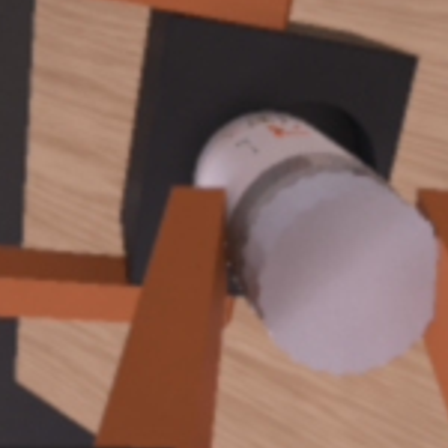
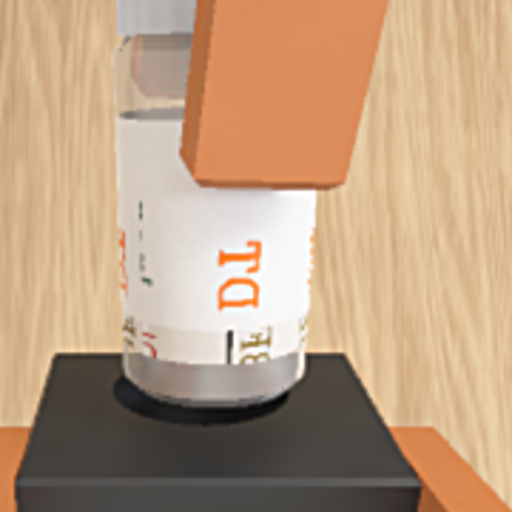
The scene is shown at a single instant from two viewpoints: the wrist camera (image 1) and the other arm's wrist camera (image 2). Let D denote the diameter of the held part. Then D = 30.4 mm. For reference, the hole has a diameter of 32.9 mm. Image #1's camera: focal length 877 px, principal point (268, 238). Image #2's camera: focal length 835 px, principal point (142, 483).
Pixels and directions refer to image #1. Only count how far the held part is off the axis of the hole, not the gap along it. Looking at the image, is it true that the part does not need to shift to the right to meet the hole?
No
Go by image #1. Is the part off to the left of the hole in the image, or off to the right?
It's off to the left.
